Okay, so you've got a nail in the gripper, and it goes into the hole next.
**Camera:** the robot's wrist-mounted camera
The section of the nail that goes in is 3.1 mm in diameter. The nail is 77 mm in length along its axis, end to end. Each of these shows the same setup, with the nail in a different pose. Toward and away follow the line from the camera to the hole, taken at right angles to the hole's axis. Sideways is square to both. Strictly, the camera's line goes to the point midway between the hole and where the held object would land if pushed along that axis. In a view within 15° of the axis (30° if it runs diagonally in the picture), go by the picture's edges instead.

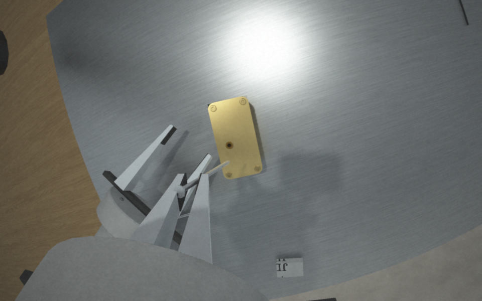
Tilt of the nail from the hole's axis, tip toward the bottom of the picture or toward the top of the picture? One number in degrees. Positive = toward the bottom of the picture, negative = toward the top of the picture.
0

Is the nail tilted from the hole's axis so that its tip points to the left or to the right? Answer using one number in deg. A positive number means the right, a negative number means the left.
18

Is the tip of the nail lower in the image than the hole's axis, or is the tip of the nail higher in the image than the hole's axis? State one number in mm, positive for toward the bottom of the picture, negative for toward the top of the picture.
3

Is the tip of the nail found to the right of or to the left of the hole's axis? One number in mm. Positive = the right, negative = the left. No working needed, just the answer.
3
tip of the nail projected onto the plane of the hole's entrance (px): [232, 148]
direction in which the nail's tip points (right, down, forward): [0.30, -0.17, 0.94]

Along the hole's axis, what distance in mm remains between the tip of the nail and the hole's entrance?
Can't tell exactly from nearly end-on: roughly 37 to 64 mm. A side view would help.

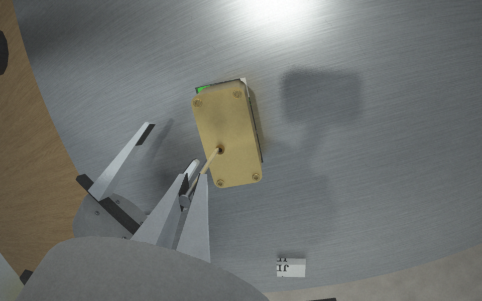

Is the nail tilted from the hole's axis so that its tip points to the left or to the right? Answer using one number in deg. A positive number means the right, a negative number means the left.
7

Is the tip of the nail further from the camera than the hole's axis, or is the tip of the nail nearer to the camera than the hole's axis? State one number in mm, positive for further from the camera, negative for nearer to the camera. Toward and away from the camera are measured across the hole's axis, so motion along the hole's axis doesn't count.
-2

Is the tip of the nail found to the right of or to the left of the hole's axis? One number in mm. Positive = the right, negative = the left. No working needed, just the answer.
-1
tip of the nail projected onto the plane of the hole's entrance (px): [218, 147]
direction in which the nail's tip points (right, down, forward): [0.16, -0.37, 0.92]
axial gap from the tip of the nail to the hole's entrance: 0 mm

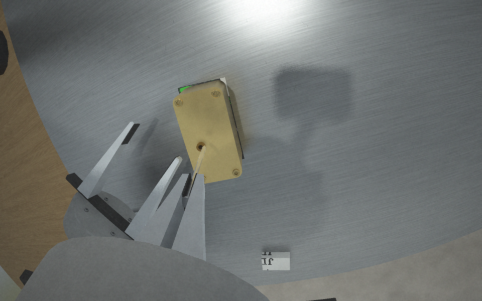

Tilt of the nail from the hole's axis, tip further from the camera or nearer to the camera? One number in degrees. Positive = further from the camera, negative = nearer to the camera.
0

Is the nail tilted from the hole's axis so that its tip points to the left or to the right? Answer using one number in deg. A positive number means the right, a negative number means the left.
0

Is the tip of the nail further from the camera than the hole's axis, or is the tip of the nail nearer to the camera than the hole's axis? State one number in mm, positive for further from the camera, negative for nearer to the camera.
-7

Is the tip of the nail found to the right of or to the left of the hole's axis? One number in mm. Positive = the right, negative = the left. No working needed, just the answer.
3
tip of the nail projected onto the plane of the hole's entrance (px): [206, 141]
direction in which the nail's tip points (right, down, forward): [0.00, -0.40, 0.92]
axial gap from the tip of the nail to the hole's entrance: 9 mm

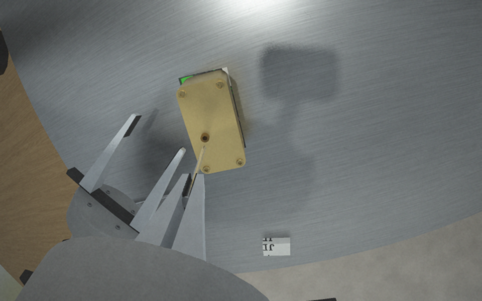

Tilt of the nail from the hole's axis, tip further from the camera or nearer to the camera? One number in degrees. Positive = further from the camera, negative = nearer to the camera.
3

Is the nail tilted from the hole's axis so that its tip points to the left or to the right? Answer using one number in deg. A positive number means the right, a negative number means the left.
3

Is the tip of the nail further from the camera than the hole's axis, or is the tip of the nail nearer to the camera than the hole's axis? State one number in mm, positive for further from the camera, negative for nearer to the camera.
1

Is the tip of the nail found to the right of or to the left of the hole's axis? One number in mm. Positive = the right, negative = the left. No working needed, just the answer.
1
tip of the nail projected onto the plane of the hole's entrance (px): [206, 139]
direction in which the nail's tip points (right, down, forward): [0.00, -0.40, 0.92]
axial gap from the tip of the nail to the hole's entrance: 12 mm

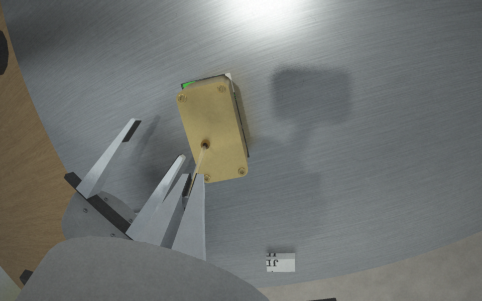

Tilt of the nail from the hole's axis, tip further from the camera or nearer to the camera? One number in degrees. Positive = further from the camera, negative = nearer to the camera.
0

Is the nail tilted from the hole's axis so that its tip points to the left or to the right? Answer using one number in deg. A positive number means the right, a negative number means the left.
0

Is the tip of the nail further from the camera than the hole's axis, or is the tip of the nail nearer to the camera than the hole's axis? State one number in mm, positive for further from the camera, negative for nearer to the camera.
0

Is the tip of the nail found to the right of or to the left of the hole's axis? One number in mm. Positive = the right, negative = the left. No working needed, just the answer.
0
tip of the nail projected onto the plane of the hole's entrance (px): [205, 145]
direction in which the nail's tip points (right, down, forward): [0.00, -0.40, 0.92]
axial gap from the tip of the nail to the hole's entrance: 1 mm

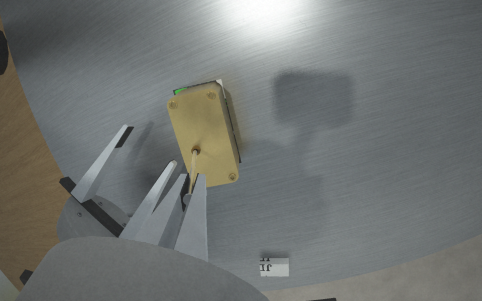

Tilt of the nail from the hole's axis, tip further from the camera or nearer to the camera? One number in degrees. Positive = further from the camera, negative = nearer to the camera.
6

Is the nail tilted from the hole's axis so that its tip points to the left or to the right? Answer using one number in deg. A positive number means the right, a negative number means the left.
-5

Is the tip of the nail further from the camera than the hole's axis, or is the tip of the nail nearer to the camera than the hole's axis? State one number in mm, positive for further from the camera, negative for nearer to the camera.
-1

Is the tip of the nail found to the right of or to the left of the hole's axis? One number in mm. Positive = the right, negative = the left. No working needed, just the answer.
-1
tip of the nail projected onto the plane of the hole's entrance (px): [195, 149]
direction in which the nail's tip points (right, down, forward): [-0.12, -0.34, 0.93]
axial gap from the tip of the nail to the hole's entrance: 1 mm

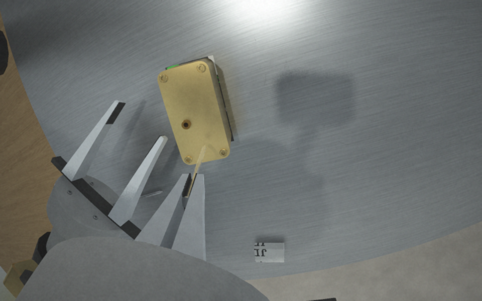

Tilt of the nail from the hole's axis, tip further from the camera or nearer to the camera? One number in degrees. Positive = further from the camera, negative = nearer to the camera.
0

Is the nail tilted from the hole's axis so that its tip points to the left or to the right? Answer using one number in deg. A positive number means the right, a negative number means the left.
0

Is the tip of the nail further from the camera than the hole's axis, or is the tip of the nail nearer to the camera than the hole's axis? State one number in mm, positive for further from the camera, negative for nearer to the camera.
7

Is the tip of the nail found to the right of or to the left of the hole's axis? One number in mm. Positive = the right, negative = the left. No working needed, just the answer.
21
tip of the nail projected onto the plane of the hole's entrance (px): [205, 143]
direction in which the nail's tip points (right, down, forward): [0.00, -0.40, 0.92]
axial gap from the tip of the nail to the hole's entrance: 5 mm

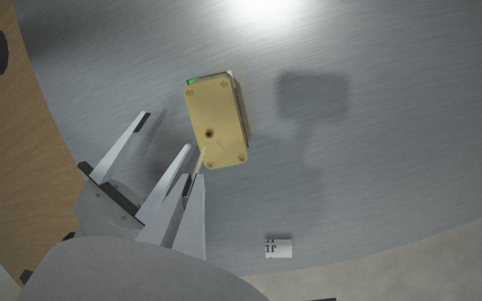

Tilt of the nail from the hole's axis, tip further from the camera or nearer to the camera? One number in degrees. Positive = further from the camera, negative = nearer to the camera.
0

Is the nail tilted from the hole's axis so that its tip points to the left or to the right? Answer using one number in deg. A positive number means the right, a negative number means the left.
0

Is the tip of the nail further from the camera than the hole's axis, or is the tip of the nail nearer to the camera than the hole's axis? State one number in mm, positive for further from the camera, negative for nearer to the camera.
0
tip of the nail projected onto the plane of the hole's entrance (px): [209, 134]
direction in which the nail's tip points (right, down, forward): [0.00, -0.40, 0.92]
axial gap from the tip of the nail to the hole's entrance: 27 mm
